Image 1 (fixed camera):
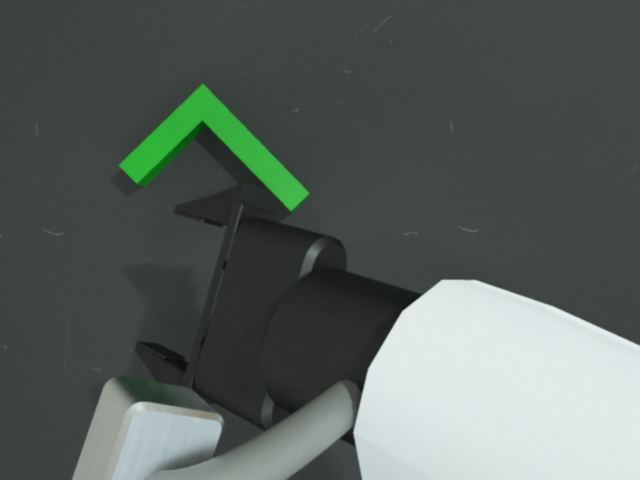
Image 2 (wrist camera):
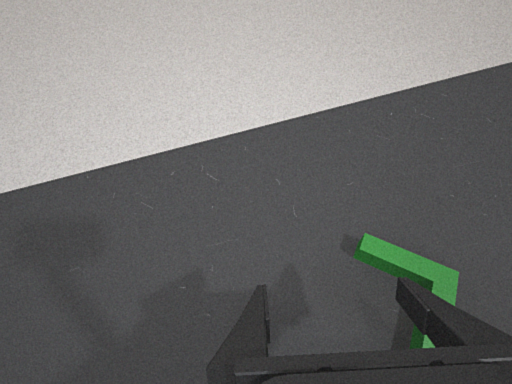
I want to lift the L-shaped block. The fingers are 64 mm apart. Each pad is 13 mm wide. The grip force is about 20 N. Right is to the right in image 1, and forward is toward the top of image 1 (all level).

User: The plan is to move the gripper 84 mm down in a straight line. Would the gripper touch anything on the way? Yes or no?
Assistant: Yes
